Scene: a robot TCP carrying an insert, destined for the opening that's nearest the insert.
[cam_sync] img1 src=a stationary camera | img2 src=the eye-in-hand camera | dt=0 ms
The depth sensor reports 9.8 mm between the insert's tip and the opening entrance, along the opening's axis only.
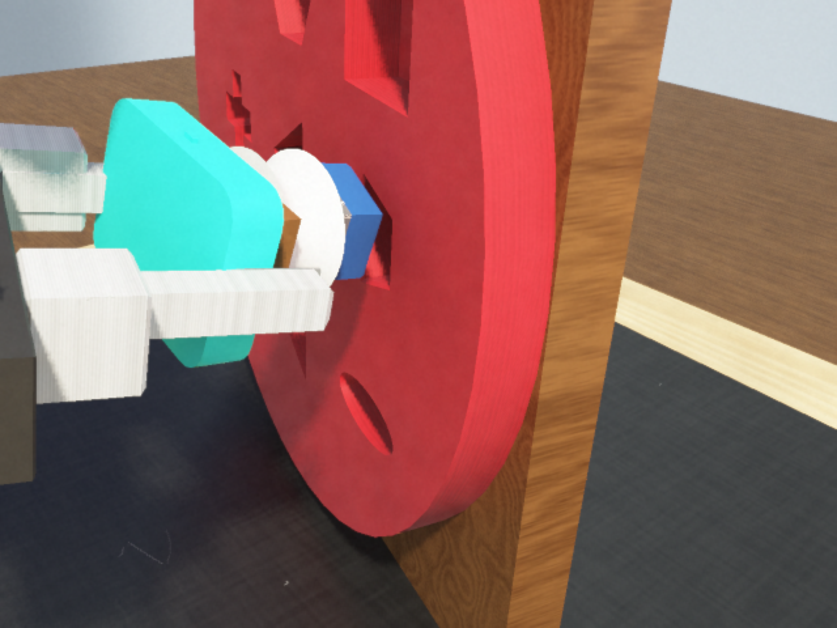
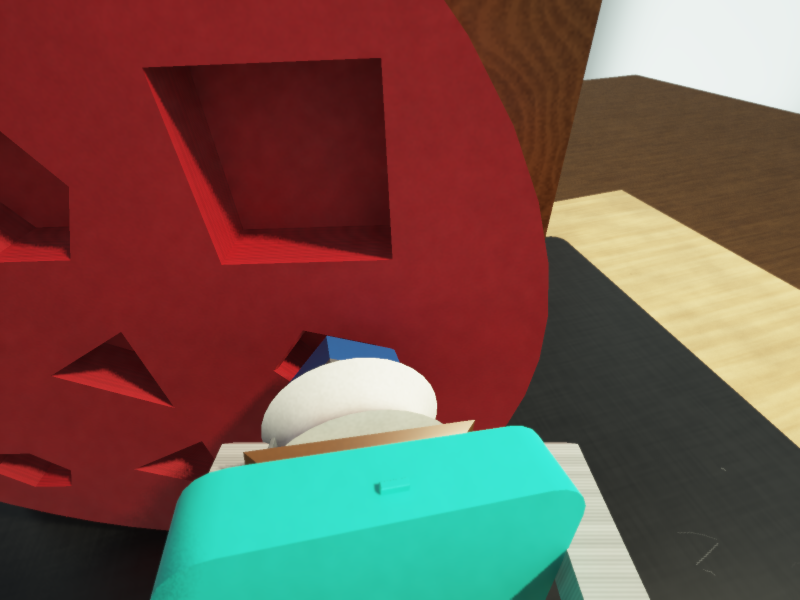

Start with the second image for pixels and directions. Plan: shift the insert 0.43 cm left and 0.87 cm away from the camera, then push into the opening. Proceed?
Not yet. Swing the insert's tail end 12° left and 15° away from the camera, pivoting on its leading end. Twist it 8° counterclockwise, as seen from its tail end. Then make that move, and guide it straight in.
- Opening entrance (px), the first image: (369, 236)
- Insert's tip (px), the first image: (346, 223)
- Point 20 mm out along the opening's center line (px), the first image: (302, 245)
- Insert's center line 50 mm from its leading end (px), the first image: (175, 228)
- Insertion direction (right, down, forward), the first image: [0.89, -0.17, 0.42]
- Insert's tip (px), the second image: (344, 379)
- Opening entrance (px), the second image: (331, 369)
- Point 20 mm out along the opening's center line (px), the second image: (321, 428)
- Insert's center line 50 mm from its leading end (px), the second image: (384, 575)
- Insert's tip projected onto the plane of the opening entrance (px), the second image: (348, 352)
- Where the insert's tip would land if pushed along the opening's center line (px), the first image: (379, 219)
